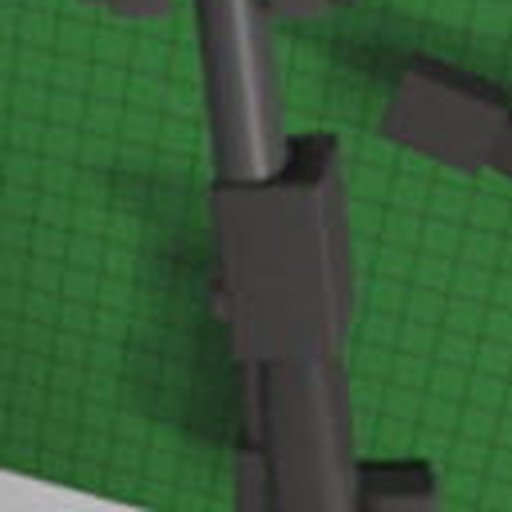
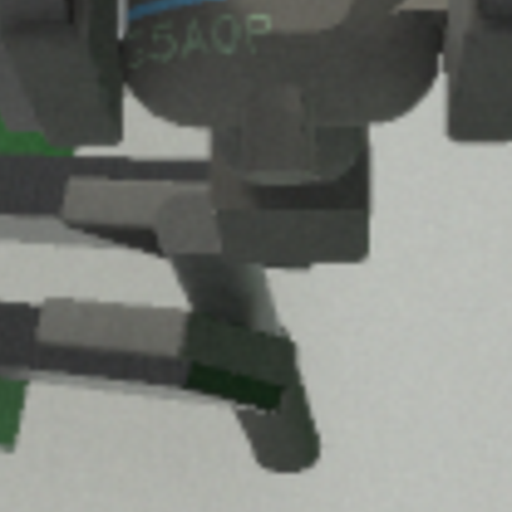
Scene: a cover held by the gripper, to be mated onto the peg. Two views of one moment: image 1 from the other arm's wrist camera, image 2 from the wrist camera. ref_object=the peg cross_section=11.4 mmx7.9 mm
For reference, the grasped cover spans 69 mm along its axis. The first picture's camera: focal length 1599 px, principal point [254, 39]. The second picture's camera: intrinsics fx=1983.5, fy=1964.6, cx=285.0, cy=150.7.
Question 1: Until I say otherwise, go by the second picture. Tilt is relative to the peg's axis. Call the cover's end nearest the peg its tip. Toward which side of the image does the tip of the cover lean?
Left
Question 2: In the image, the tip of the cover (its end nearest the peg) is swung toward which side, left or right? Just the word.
left
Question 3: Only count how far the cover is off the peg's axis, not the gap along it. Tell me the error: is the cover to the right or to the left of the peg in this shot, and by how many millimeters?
To the right, 11.2 millimeters
